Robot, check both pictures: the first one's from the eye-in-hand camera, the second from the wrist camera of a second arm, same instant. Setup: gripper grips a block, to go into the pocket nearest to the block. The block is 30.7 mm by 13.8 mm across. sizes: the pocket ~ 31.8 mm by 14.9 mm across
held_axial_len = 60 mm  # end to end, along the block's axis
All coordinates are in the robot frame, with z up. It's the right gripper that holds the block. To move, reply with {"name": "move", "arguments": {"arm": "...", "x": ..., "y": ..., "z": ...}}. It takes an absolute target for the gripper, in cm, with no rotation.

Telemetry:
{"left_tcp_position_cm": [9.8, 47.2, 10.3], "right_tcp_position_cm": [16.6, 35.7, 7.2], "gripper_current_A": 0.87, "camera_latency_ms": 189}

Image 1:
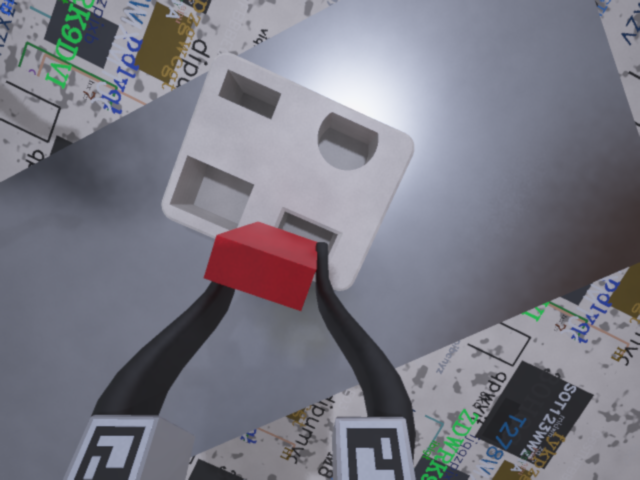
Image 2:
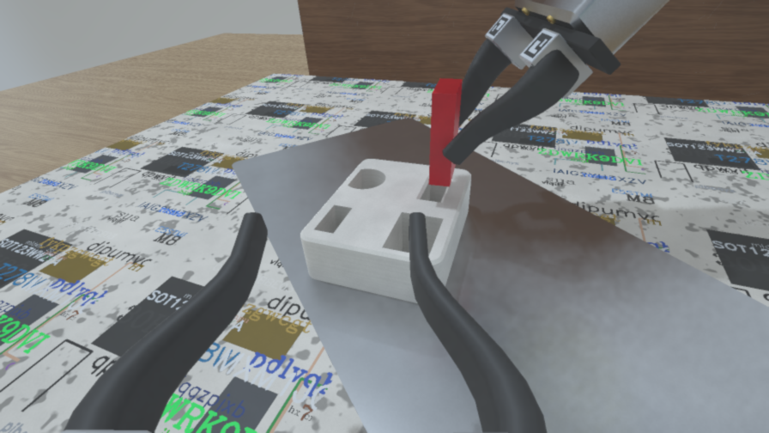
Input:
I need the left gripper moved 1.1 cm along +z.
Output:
{"name": "move", "arguments": {"arm": "left", "x": 9.8, "y": 47.2, "z": 11.4}}
